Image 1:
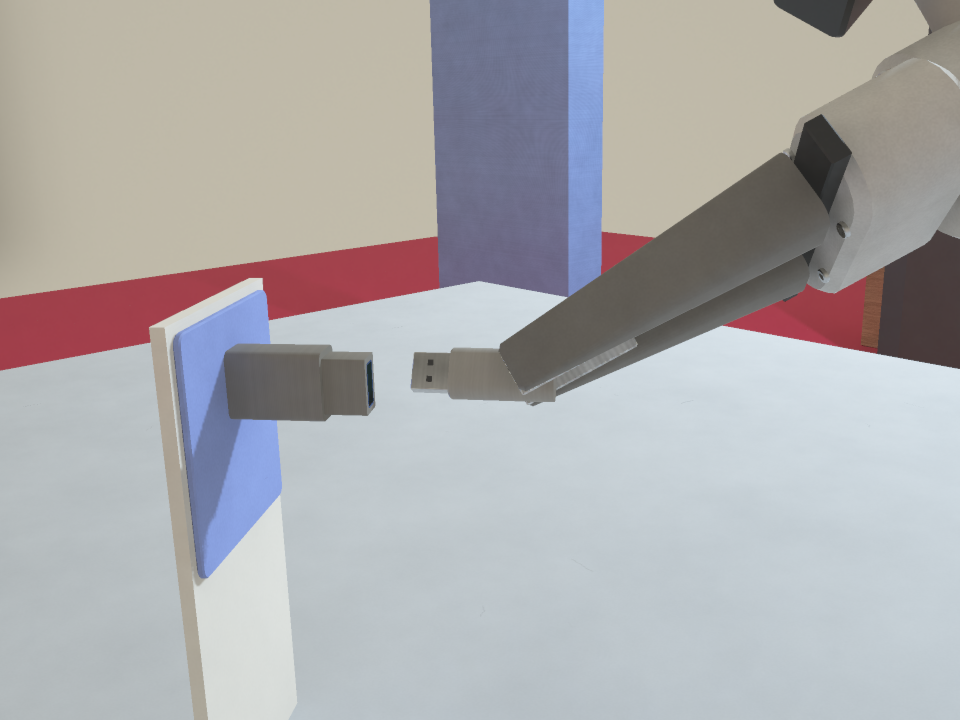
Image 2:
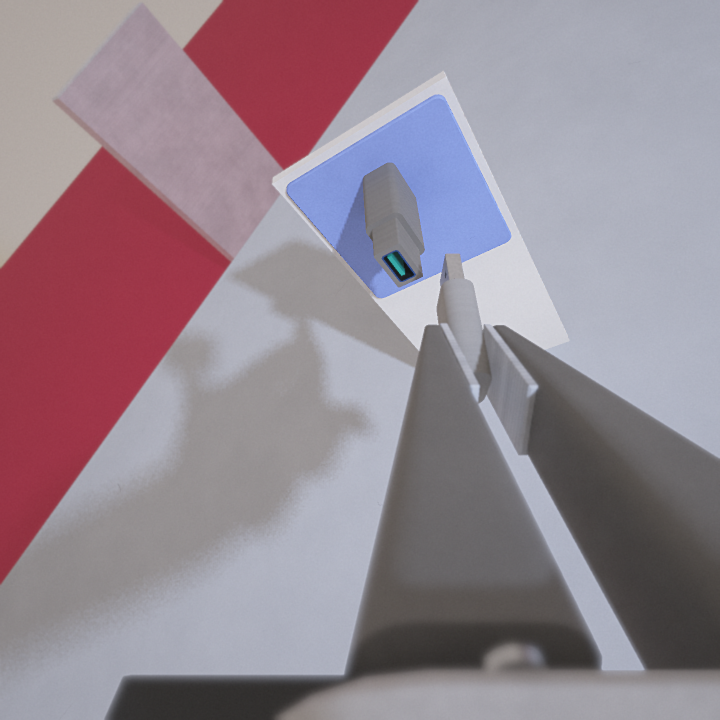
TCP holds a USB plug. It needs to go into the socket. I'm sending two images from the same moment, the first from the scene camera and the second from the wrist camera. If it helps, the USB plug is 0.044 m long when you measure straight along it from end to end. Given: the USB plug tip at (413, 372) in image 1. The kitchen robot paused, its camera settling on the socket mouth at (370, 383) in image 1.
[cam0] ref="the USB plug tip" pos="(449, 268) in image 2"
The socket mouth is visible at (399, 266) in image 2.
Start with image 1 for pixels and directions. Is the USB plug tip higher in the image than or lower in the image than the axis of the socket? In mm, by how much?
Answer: higher, 3.8 mm

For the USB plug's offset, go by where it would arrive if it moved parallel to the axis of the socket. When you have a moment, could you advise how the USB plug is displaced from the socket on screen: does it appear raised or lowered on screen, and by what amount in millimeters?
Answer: Raised, 3.8 mm

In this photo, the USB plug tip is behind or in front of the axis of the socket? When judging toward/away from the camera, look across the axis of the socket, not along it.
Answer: behind

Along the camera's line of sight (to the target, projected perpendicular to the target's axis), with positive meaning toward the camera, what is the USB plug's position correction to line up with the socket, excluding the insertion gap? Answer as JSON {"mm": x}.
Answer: {"mm": 15.7}

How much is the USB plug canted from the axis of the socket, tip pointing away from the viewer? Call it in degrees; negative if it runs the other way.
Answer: +2

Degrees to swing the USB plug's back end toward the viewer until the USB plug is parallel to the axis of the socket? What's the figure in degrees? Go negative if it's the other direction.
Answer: -2

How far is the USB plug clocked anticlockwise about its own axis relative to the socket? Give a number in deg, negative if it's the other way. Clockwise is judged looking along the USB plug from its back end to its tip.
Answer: -33
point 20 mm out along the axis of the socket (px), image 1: (436, 385)
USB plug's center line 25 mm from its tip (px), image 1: (492, 374)
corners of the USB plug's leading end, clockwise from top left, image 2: (445, 253), (460, 253), (453, 282), (439, 282)
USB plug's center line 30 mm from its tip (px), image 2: (462, 345)
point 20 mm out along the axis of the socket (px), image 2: (404, 311)
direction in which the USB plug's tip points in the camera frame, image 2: [-0.01, -0.81, 0.59]
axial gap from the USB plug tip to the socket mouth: 9.7 mm
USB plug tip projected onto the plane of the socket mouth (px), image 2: (445, 246)
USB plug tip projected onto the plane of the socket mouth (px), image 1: (383, 371)
